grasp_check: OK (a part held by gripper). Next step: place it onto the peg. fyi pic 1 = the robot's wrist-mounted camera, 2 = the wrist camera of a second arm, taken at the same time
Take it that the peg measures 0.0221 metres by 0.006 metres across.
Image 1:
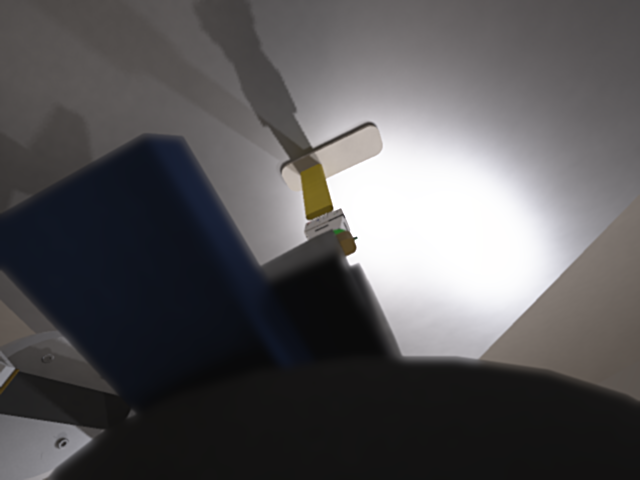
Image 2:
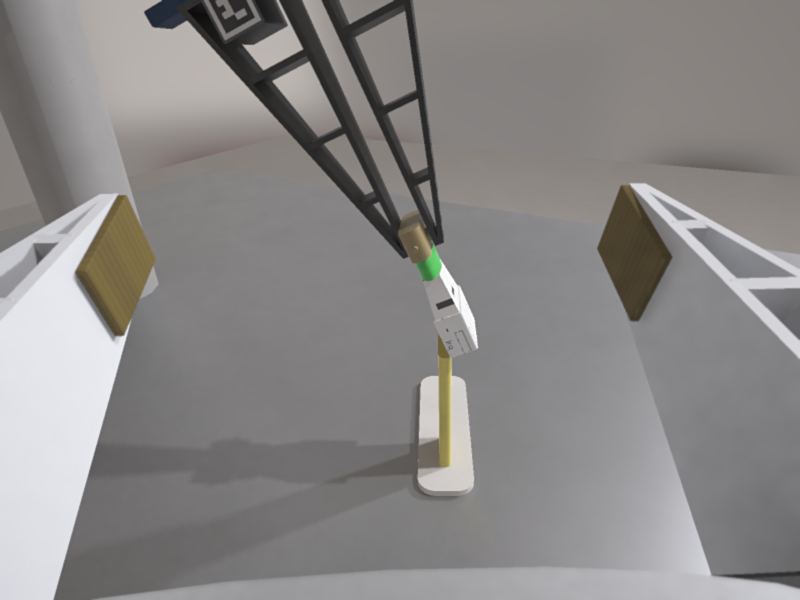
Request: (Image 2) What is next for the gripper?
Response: Tilt the part's back end 22 degrees to the right and 2 degrees toward the viewer, pivoting on its leading end. Shift the part 0.0086 m to the left and 0.0017 m toward the viewer. Then push it straight on.
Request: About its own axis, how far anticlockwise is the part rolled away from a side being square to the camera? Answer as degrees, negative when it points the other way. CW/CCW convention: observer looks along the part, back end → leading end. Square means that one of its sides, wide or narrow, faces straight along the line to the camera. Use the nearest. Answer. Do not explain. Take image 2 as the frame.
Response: -10
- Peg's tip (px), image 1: (319, 212)
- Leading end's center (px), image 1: (326, 223)
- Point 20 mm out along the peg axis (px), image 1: (323, 230)
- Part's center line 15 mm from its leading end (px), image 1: (327, 229)
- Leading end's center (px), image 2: (462, 337)
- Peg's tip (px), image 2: (444, 345)
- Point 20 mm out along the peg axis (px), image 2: (444, 308)
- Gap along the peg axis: 0.0032 m
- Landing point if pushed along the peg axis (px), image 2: (462, 343)
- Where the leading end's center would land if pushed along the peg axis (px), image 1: (326, 220)
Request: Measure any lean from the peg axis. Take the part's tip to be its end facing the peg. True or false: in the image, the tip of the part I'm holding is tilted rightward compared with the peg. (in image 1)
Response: True
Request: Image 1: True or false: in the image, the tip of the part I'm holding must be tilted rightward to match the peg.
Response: False
